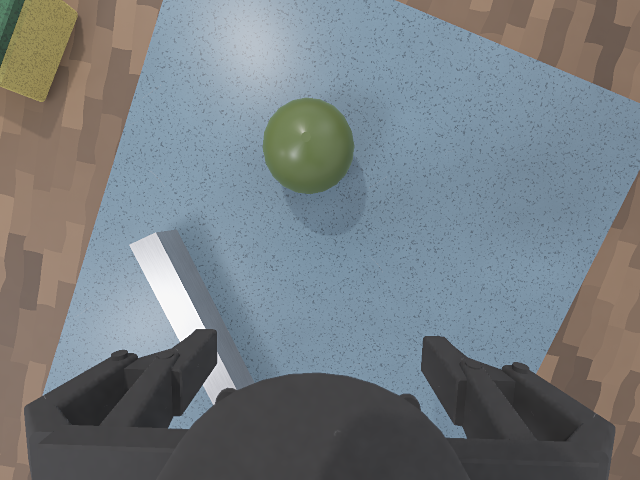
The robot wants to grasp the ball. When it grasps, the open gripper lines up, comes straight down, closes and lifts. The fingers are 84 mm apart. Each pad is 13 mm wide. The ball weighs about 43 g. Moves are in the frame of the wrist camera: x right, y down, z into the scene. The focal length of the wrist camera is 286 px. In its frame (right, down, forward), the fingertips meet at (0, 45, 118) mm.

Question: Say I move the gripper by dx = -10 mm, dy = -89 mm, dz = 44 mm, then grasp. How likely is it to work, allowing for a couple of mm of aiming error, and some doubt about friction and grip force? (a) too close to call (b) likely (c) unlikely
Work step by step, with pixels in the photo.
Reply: Open fingertips: (227, 161) and (376, 165)
Their height above the table: 29 mm
Way in: clear.
The fingers overlap it by 22 mm from their tips.
Width at the pads: 50 mm
Once gripped, the pads press on it about 15° from head-on.
Weight: about 43 g
Center of mass: (308, 148), 9 mm horizontally from the middle of where it's gripped
The pads can hold that.
Answer: b
